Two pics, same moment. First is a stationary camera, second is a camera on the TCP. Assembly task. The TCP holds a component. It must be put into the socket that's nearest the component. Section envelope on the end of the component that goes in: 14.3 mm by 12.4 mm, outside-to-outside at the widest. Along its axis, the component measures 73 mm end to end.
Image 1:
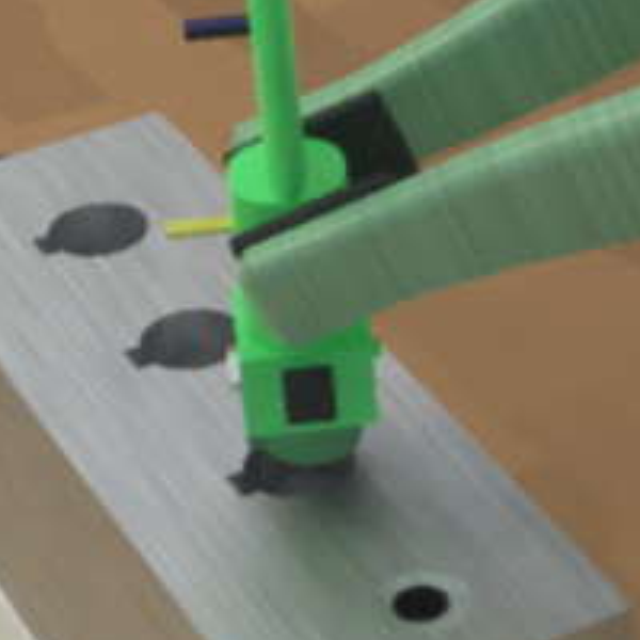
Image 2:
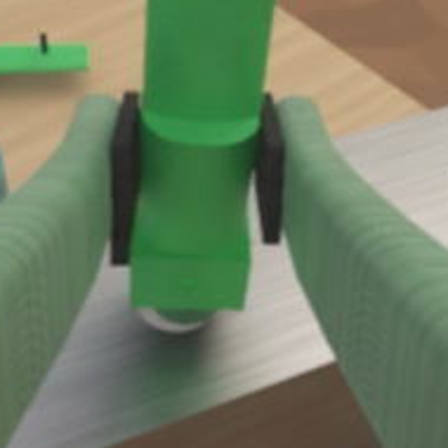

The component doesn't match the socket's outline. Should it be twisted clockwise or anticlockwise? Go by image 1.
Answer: anticlockwise
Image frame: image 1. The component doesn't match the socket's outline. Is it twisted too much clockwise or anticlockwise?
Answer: clockwise
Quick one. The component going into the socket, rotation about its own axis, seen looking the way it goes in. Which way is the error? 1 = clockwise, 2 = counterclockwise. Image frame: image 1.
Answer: 1
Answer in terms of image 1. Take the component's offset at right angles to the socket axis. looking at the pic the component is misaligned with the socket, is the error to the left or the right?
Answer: to the right
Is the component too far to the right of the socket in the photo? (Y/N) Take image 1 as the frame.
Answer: Y
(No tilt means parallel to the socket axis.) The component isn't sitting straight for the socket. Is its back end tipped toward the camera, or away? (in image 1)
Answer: Away
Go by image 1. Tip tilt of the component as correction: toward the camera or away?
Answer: As correction, the tip should be tilted 2° away from the camera.
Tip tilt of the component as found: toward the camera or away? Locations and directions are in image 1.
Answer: As found, the tip is tilted 2° toward the camera.
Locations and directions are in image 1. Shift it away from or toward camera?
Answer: Toward
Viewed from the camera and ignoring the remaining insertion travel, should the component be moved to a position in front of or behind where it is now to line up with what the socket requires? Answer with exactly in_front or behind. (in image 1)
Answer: in_front
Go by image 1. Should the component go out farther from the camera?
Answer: No
